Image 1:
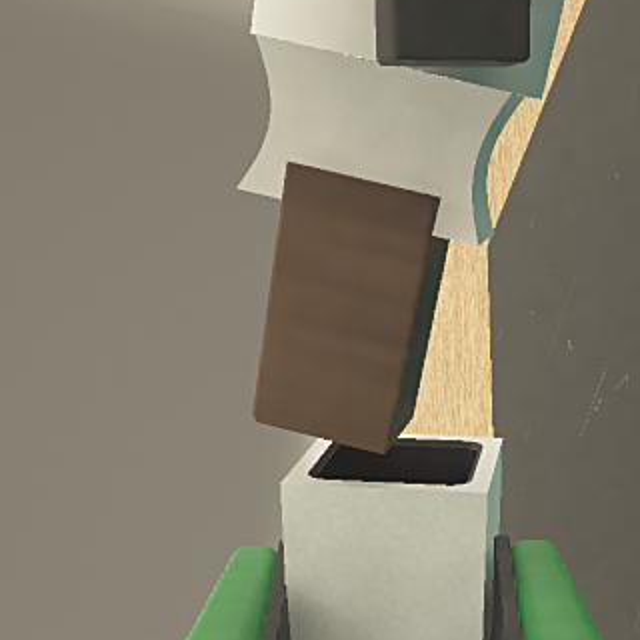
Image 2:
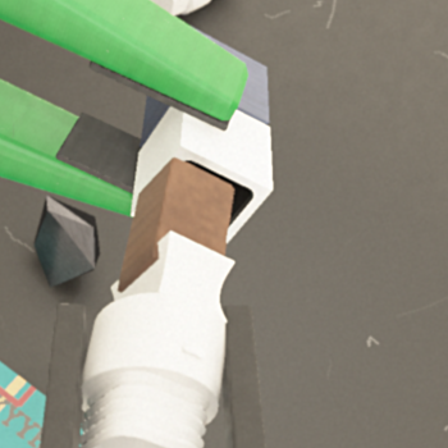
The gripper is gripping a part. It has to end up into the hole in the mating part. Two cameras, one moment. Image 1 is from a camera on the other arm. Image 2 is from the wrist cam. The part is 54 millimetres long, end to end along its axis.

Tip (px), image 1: [335, 421]
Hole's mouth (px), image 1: [399, 459]
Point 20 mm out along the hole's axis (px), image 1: [398, 254]
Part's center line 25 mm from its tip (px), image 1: [383, 145]
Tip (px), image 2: [185, 189]
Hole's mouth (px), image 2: [200, 202]
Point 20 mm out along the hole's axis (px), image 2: [196, 275]
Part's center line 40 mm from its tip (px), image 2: [150, 381]
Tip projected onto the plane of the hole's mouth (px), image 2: [187, 171]
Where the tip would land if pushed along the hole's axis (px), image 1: [336, 473]
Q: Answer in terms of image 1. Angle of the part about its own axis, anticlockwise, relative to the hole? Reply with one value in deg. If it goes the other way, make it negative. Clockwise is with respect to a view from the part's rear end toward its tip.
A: -2.0
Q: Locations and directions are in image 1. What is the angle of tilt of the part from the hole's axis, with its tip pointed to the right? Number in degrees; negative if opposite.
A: -11.2
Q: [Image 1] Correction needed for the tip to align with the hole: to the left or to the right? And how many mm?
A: Right, 6.3 mm
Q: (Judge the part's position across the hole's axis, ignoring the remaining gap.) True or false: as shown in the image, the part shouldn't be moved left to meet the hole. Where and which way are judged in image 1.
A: True
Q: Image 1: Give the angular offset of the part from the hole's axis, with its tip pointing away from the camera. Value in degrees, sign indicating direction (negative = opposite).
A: 1.9
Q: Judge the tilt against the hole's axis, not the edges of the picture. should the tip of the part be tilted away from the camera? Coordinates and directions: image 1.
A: no
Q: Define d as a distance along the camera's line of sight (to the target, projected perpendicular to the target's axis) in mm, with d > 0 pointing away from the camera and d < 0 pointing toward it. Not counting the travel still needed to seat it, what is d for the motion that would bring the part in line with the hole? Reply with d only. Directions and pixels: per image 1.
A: 4.9
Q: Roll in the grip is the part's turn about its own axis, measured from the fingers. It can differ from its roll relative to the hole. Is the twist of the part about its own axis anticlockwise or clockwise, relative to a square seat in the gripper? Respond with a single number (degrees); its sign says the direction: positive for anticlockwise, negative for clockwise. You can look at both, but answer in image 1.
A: -29.1
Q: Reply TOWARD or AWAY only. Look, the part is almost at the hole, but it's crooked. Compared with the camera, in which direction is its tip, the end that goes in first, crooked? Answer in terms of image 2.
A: TOWARD
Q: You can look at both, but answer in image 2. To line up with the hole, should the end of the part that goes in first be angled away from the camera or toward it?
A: away
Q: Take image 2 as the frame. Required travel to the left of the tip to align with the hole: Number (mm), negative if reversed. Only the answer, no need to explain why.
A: -2.8
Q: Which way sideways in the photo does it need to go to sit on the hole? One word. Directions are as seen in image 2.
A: right
